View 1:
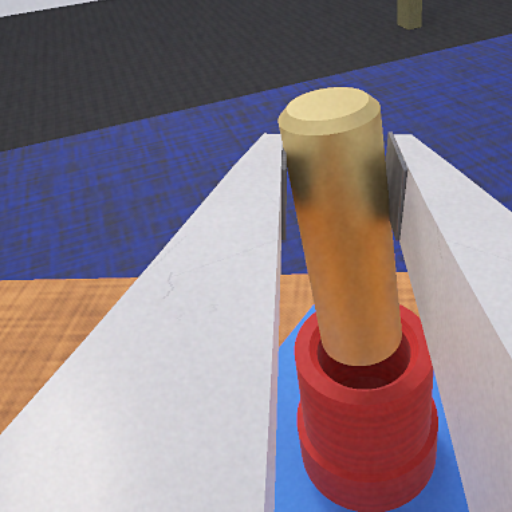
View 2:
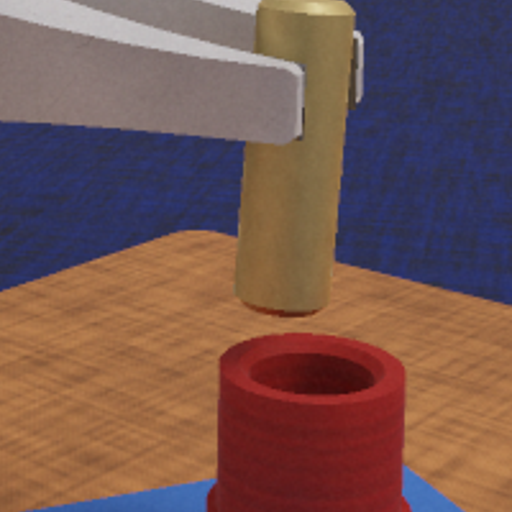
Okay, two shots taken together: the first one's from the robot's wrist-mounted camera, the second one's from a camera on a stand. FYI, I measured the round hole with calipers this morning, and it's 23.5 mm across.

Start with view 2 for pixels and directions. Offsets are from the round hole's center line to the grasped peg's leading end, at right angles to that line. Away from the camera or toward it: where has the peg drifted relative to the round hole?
Away from it

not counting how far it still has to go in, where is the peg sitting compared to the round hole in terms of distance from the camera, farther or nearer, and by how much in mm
farther, 4.2 mm

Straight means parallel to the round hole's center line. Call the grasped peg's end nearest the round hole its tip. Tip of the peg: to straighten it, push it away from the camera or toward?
Away

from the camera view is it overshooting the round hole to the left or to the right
to the left

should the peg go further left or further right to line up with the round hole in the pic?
further right

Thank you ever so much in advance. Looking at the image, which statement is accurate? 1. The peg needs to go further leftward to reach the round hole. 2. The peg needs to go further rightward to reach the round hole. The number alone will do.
2

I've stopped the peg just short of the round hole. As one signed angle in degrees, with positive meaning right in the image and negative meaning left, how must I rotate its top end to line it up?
-4°

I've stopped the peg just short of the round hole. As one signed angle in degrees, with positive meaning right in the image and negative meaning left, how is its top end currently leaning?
4°

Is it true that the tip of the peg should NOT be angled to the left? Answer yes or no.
yes
